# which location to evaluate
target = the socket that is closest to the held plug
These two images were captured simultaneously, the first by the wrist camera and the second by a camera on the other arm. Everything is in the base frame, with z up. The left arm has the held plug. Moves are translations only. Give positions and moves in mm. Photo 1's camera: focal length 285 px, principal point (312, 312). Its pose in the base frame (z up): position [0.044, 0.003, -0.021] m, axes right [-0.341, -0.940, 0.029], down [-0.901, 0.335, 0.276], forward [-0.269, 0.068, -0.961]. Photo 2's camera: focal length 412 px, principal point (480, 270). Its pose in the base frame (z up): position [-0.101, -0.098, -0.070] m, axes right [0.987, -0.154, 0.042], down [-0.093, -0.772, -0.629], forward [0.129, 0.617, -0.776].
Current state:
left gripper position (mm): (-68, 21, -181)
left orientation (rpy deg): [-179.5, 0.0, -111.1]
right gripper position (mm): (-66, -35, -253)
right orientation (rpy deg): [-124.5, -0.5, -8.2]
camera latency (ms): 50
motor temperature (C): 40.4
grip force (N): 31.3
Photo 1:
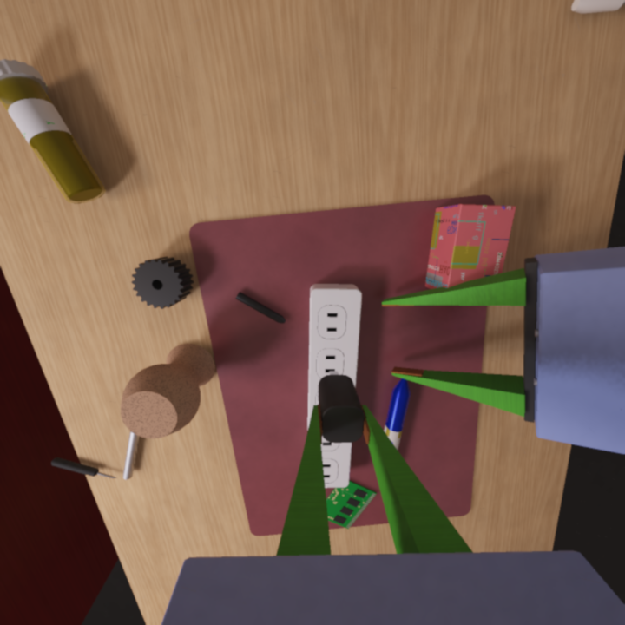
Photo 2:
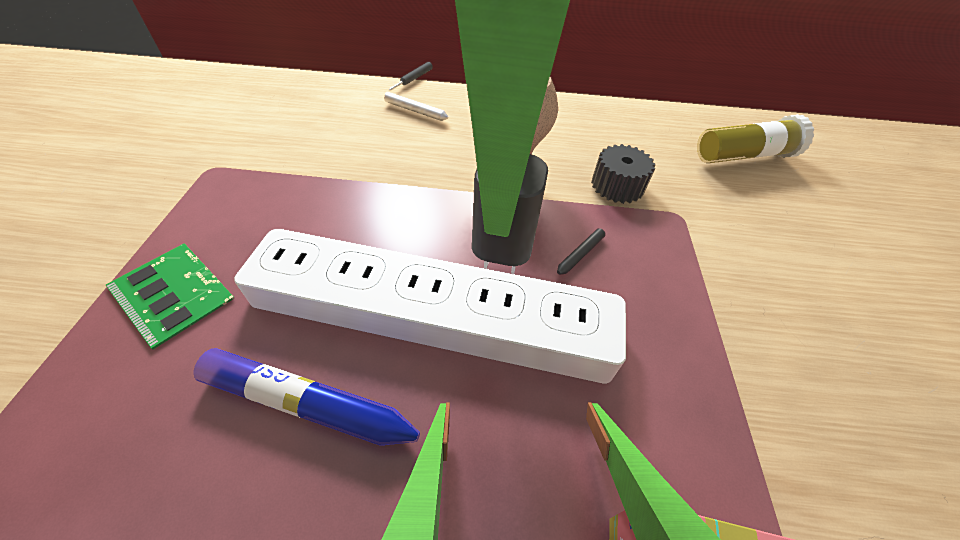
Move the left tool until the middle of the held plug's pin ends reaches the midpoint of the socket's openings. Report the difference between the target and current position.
(0, 0, -25)
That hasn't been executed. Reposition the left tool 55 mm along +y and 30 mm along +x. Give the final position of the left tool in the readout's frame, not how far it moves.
(-38, 76, -181)
